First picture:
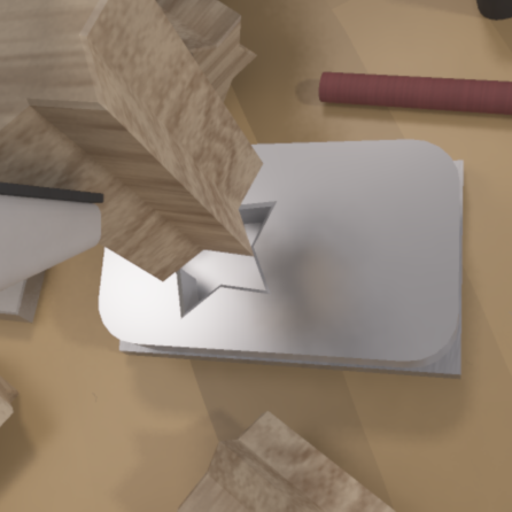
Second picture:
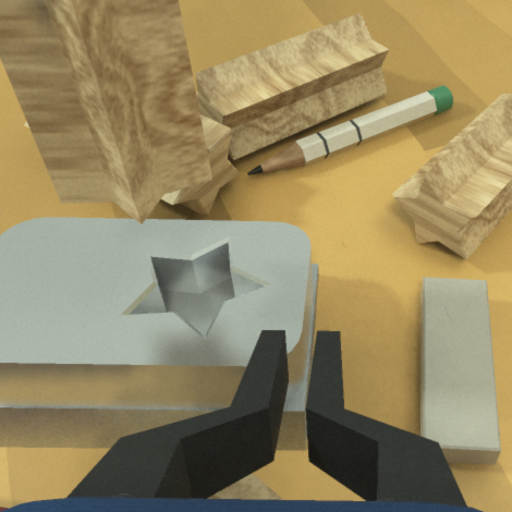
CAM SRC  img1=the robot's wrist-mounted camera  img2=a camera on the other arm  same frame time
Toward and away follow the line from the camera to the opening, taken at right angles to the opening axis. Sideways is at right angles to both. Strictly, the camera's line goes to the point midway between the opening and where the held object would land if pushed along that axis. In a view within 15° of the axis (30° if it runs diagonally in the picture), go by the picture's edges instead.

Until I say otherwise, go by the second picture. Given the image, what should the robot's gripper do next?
Shift the gripped peg 6.9 mm right and 2.9 mm toward the camera. Then push it straight in.
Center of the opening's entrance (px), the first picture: (211, 245)
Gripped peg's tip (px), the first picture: (196, 209)
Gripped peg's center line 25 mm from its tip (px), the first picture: (155, 170)
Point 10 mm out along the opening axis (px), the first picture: (199, 236)
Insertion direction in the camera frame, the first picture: [0.34, 0.24, 0.91]
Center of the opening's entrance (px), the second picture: (195, 282)
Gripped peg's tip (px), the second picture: (138, 179)
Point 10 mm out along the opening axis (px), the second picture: (188, 256)
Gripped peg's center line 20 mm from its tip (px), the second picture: (116, 105)
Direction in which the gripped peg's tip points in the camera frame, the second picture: [-0.04, 0.71, 0.71]
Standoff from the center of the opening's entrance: 35.0 mm
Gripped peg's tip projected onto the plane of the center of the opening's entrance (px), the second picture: (168, 282)
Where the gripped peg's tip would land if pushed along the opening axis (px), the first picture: (238, 246)
